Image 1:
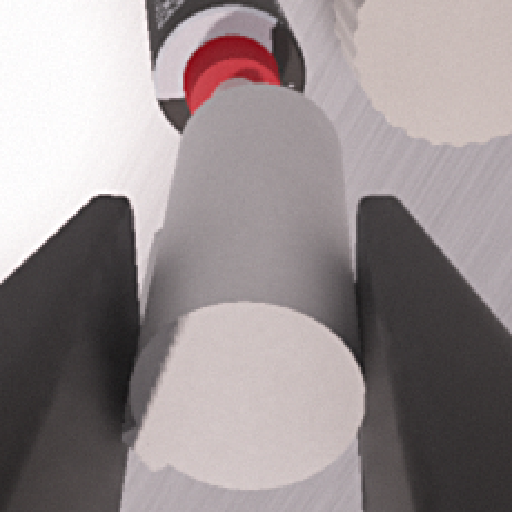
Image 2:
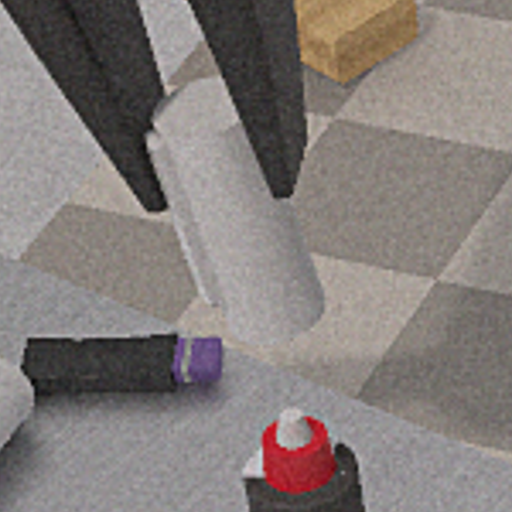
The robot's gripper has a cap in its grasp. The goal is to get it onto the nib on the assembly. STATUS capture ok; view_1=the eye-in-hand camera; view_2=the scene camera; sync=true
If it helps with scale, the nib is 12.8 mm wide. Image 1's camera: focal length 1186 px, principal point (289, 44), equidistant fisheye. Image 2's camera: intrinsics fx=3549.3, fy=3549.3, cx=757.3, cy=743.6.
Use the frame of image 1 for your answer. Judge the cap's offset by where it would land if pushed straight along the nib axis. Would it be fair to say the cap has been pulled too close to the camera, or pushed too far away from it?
pulled
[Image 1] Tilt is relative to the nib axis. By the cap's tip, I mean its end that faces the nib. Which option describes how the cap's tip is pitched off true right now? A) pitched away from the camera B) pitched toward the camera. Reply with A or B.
A
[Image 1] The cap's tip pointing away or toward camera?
away
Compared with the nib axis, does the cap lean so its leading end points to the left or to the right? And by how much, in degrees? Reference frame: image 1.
8.2° right
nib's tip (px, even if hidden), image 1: (241, 116)
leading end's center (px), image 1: (260, 158)
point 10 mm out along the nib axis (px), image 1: (250, 150)
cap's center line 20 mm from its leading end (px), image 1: (255, 251)
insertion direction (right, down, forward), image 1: [-0.15, -0.33, 0.93]
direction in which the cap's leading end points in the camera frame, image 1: [0.00, -0.33, 0.94]
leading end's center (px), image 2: (277, 314)
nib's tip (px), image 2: (290, 414)
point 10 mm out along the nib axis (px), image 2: (282, 370)
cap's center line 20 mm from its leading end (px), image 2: (244, 219)
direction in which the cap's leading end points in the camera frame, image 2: [0.19, 0.70, 0.69]
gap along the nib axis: 19.5 mm
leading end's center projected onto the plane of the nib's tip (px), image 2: (293, 402)
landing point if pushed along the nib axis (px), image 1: (239, 91)
